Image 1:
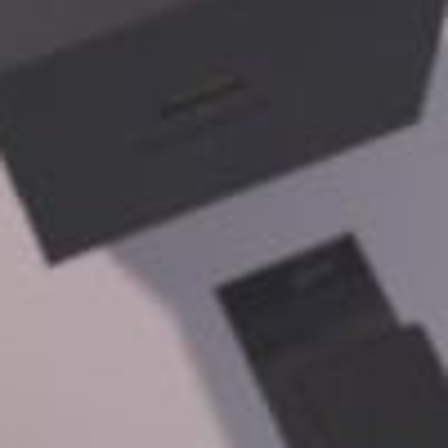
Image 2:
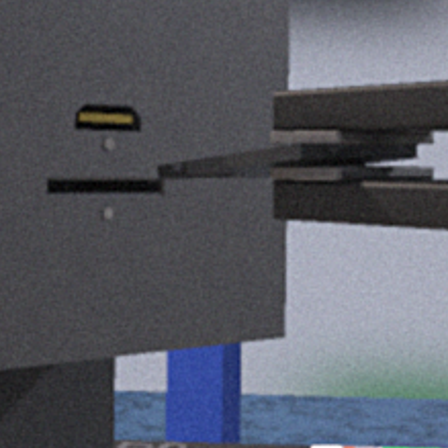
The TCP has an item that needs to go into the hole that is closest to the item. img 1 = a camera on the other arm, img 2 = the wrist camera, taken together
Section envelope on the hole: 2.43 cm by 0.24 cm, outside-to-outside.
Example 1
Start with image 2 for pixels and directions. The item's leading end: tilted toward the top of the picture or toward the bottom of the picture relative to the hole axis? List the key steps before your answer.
Leading end at (216, 171)
30 mm back along its center line: (351, 152)
If it were straight, that would be at (352, 174)
The difference has a component of 21.5 px toward the top of the picture
At about 7.07 px/mm, that's 21.5 / 7.07 = 3.0 mm
Its tail end leans asin(3.0 / 30) = 6° that way, so its leading end points toward the bottom of the picture
Answer: down

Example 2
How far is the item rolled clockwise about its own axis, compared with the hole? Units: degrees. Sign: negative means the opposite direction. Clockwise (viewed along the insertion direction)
-1

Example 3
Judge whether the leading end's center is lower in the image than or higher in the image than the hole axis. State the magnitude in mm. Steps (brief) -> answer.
Leading end at (216, 171), hole at (107, 187)
Gap along the axis ≈ 27.6 mm
Pushed straight in, it lands at (118, 170)
Its miss has a component of 17.4 px toward the top of the picture
Scale that way ≈ 5.57 px/mm
Offset = 17.4 / 5.57 = 3.1 mm
Answer: higher, 3.1 mm

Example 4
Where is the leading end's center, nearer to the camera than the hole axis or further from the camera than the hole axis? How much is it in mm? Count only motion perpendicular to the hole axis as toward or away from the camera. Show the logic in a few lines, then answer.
Image 2: leading end at (216, 171), hole at (107, 187)
Image 1: leading end at (283, 260), hole at (203, 131)
Let g be the gap along the axis, d the offset away from image 2's camera, and s the offset downward in image 2
s ≈ -3.1 mm
In image 2 it looks 17.4 mm out along the axis: 0.57 g + 0.82 d + 0.01 s = 17.4
In image 1 it looks 23.7 mm out along the axis: 0.9 g + 0.08 d + 0.43 s = 23.7
Solving: g = 27.6 mm, d = 2.0 mm
Answer: further, 2.0 mm

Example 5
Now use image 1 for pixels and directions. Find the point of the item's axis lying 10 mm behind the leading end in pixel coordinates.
(308, 313)

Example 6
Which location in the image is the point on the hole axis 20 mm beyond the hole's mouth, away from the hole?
(251, 233)

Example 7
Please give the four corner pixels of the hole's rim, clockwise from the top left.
(135, 154), (270, 102), (270, 109), (136, 160)

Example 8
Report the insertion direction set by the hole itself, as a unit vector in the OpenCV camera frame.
[-0.40, -0.86, 0.32]

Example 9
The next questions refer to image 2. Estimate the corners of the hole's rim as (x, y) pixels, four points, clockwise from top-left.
(49, 180), (162, 180), (161, 193), (49, 194)

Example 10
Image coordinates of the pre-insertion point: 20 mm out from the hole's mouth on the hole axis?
(176, 189)

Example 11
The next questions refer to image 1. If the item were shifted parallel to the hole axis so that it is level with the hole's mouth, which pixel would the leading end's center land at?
(215, 118)
